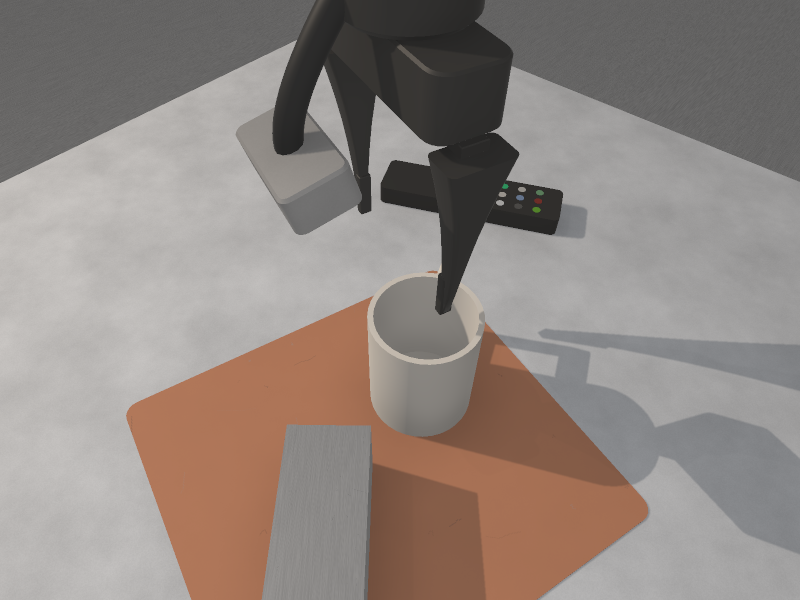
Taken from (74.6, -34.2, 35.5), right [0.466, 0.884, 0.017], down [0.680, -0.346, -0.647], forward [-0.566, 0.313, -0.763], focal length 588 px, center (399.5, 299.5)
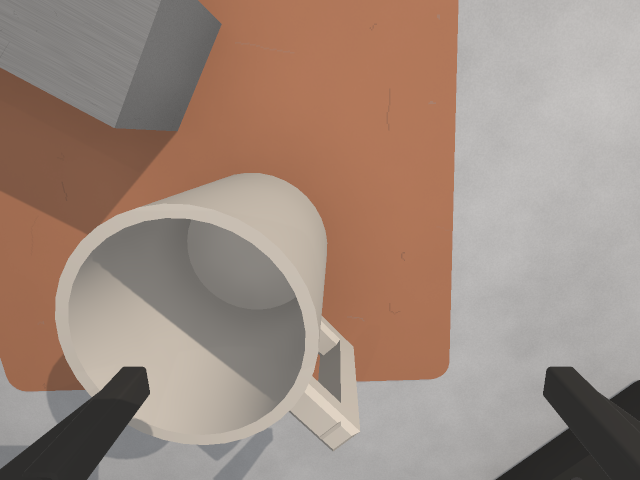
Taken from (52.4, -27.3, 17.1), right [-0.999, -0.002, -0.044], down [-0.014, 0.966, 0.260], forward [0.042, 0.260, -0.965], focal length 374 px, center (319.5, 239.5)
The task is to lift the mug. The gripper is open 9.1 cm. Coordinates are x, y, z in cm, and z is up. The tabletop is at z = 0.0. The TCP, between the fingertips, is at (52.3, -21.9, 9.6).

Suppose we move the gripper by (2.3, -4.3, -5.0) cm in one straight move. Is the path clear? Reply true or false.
false
